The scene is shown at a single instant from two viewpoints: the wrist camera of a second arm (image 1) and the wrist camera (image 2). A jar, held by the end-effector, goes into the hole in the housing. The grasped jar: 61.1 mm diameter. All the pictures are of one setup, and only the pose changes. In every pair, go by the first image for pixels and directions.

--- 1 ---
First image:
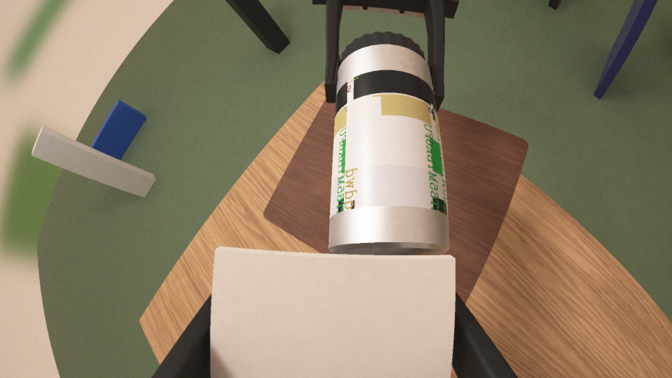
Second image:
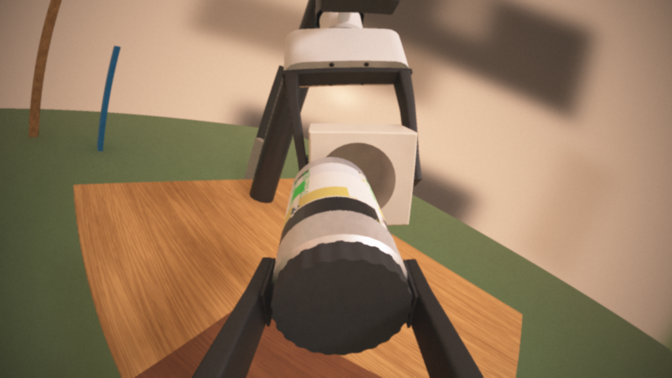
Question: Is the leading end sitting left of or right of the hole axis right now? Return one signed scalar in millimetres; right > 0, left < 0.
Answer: 20.1
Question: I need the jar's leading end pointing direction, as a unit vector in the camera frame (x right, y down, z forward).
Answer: [-0.04, 0.94, -0.33]

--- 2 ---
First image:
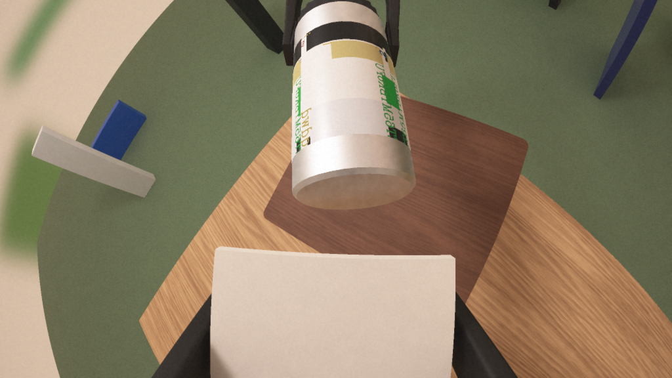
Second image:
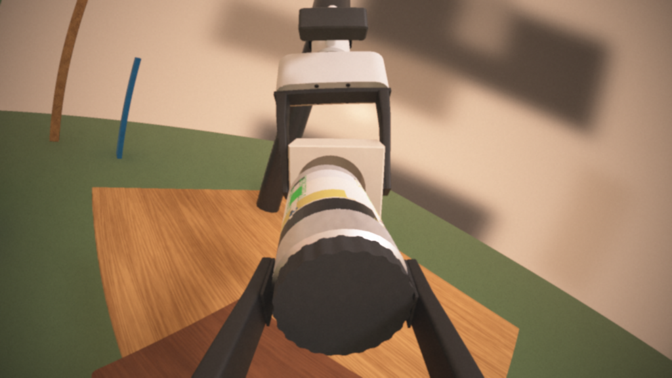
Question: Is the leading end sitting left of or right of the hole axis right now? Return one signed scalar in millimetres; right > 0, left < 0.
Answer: 2.6
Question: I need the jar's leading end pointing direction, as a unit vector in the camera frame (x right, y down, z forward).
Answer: [0.06, 0.95, -0.31]

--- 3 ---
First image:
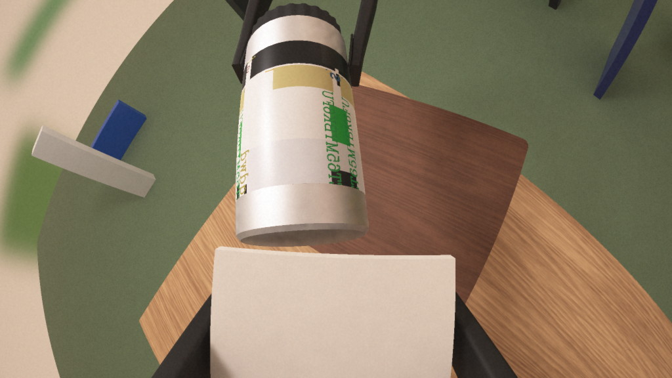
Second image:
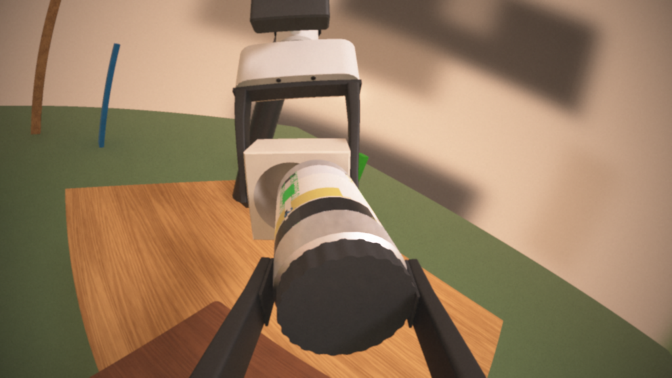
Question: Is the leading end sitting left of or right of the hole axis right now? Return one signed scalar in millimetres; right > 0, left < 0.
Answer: -21.1
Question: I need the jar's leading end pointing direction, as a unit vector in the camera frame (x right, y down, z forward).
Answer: [0.08, 0.95, -0.29]

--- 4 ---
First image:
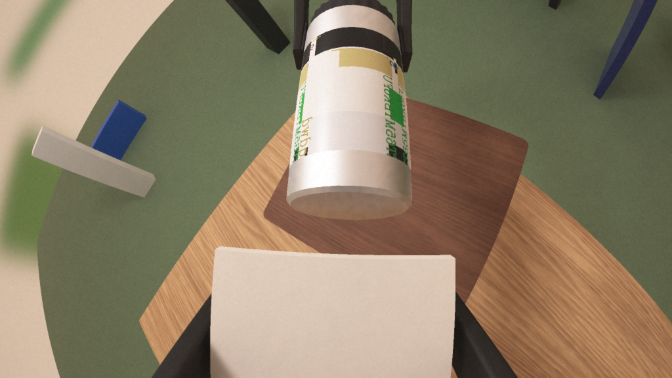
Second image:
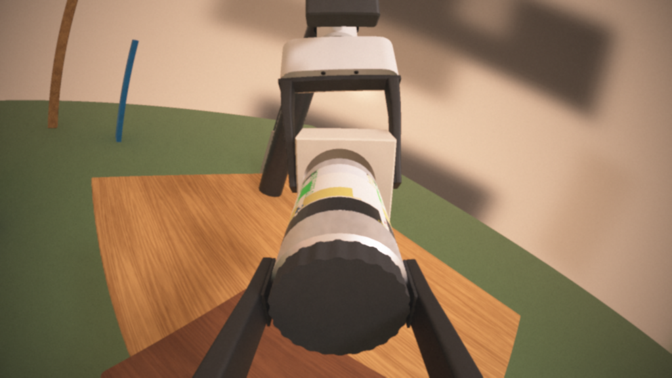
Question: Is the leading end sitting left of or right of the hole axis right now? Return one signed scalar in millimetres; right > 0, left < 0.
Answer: 0.0
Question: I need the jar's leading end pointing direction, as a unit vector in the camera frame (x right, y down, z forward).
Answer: [-0.04, 0.96, -0.29]

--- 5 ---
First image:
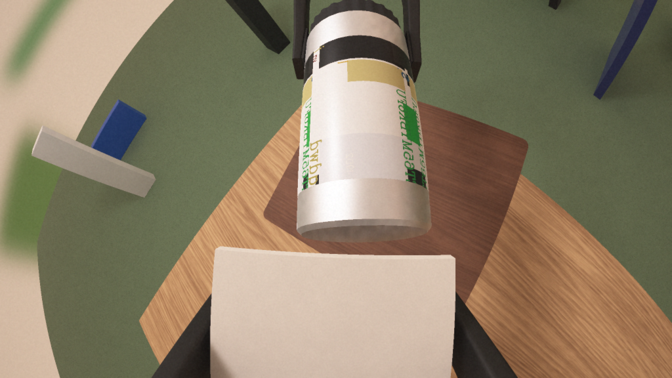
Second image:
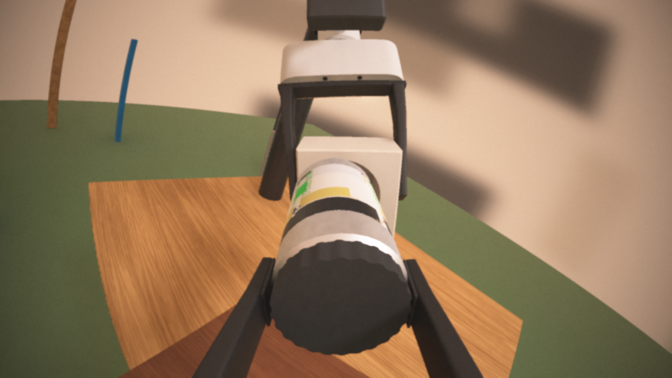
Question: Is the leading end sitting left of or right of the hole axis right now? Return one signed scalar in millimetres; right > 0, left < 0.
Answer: 7.4
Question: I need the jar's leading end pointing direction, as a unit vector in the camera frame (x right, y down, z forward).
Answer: [0.00, 0.96, -0.29]

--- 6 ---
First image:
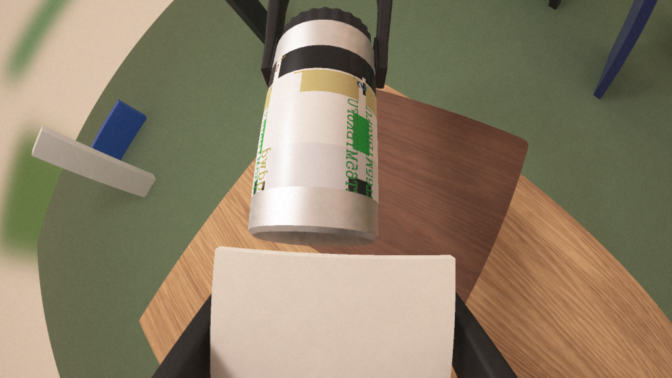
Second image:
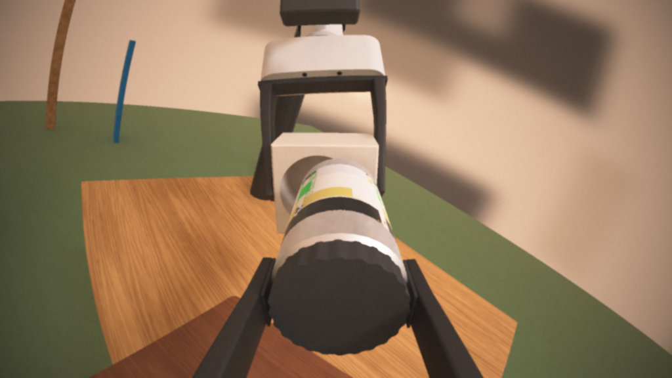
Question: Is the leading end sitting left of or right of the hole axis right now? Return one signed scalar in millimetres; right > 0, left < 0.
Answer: -16.8
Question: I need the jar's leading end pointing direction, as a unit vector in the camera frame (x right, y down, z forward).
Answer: [-0.04, 0.96, -0.29]
